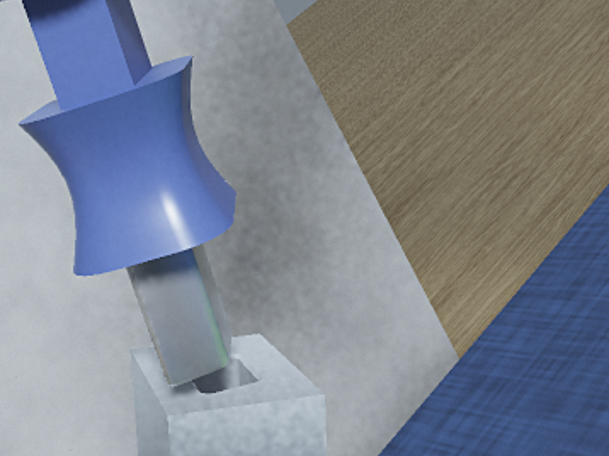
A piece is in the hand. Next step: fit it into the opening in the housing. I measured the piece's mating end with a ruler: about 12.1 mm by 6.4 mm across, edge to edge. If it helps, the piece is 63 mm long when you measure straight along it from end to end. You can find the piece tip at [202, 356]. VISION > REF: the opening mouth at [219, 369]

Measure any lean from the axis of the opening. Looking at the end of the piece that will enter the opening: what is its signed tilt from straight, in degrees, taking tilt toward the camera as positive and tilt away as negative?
-4°
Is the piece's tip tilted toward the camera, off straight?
No.
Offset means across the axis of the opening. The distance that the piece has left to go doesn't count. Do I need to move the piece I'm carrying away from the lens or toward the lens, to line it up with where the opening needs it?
I need to move it away from the lens.
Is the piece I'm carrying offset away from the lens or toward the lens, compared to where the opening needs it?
It's offset toward the lens.
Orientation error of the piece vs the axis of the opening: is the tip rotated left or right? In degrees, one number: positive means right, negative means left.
+15
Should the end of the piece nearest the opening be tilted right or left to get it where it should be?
left
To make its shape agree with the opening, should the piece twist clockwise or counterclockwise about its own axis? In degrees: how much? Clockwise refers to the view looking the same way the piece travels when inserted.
Counterclockwise, 18°
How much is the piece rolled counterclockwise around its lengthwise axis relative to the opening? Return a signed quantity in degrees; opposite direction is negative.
-18
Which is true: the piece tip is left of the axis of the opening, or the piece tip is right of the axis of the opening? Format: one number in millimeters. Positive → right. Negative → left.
-2
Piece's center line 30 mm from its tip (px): [104, 72]
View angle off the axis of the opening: 71°
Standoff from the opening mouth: 4 mm
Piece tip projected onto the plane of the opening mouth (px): [204, 388]
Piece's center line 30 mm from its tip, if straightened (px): [185, 56]
